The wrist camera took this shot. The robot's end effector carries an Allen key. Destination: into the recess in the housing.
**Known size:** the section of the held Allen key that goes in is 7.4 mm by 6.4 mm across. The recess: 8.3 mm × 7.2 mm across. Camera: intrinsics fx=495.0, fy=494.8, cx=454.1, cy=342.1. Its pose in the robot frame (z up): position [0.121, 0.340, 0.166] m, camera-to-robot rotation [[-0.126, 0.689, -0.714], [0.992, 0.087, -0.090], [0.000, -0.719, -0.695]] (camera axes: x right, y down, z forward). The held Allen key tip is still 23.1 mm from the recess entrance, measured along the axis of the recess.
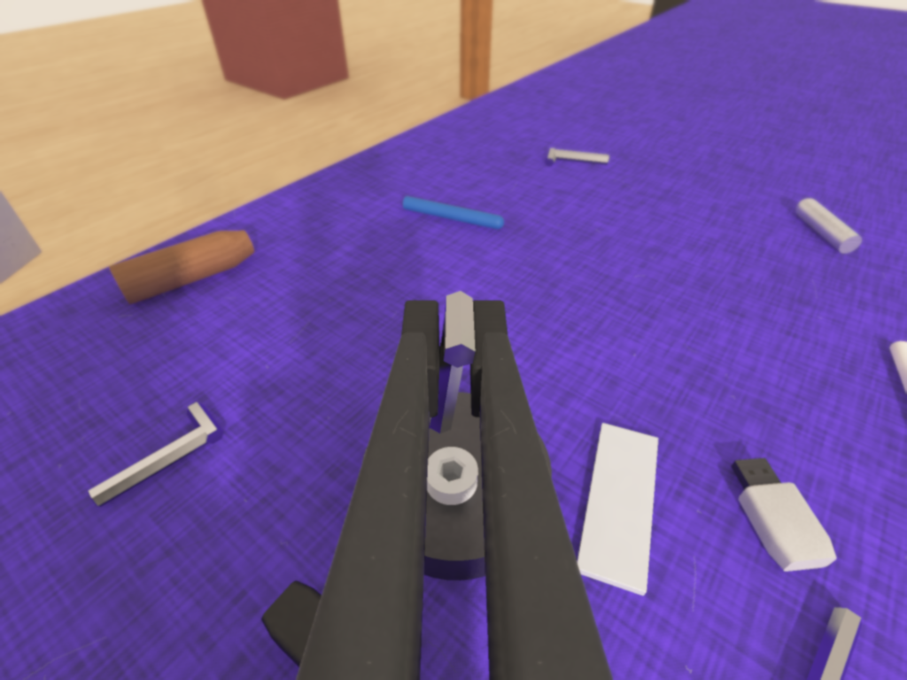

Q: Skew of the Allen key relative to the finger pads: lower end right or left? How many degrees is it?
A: left, 7°
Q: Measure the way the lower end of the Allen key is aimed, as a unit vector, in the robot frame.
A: [0.04, -0.12, -0.99]
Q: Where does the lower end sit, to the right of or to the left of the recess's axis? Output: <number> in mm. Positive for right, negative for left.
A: -3
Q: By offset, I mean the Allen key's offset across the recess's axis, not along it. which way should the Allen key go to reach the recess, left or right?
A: right
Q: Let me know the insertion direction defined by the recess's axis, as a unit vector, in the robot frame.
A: [0.00, 0.00, -1.00]
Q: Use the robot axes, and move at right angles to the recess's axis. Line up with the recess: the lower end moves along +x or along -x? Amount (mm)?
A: +x, 1 mm
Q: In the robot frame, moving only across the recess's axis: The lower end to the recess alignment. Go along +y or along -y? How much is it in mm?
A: +y, 3 mm
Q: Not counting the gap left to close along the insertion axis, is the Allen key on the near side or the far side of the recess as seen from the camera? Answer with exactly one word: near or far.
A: far
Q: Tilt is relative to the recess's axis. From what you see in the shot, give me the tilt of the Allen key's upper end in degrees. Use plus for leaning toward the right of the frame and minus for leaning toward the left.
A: 7°
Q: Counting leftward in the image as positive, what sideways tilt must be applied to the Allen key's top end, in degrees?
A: 7°
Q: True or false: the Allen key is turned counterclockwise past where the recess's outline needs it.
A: True
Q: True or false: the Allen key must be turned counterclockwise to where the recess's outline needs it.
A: False
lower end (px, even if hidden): (440, 424)
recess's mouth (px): (451, 469)
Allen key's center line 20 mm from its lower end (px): (447, 378)
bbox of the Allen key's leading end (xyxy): [430, 416, 449, 432]
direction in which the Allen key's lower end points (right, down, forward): [-0.12, 0.73, 0.67]
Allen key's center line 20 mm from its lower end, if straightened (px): (438, 379)
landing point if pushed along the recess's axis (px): (441, 466)
